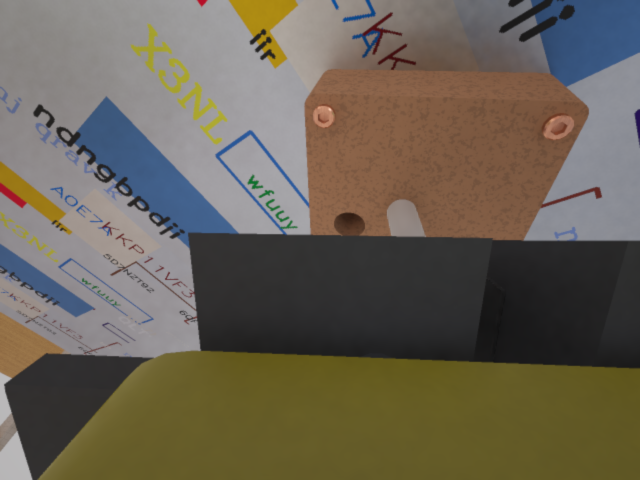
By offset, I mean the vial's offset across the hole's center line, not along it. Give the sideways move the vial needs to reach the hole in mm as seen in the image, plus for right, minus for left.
-15.4 mm
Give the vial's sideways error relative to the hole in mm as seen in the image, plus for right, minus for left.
+15.4 mm
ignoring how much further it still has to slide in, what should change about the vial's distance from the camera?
make it farther
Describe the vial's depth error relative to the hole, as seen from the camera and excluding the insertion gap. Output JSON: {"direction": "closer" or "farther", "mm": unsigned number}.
{"direction": "closer", "mm": 8.9}
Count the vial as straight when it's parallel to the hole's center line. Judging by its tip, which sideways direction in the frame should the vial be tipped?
Right
